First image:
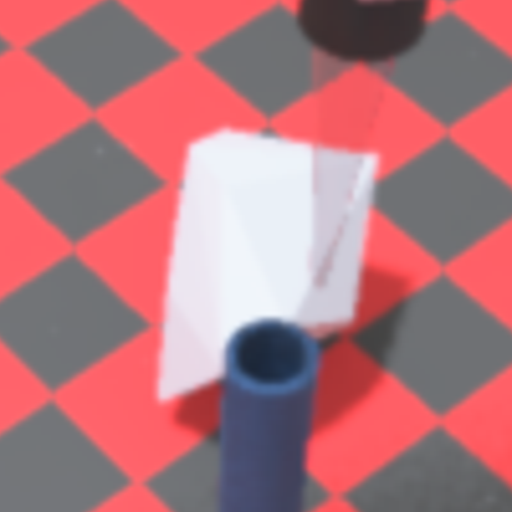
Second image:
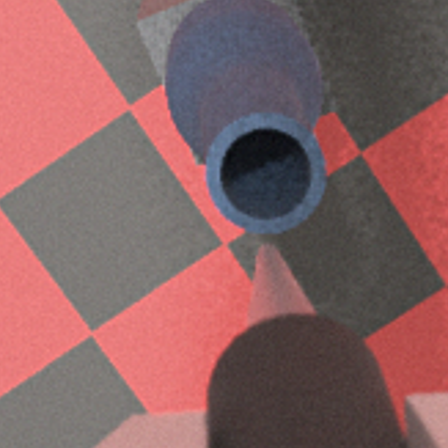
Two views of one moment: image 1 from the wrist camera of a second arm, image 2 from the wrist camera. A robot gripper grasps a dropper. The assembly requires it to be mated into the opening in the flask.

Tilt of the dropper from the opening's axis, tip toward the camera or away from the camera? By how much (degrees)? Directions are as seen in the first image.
toward, 1°
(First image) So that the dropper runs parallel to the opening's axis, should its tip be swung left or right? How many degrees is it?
right, 3°
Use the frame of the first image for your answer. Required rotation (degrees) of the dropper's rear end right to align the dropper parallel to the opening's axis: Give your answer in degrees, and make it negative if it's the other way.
-3
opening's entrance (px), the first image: (271, 355)
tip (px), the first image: (317, 282)
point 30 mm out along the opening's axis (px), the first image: (280, 222)
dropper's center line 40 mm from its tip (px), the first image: (352, 73)
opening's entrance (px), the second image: (265, 174)
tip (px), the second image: (267, 252)
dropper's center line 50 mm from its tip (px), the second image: (296, 403)
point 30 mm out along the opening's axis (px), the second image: (278, 224)
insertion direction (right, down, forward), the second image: [-0.08, -0.34, 0.94]
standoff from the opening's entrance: 17.1 mm
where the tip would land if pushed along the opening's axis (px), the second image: (261, 222)
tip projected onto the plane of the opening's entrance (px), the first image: (310, 354)
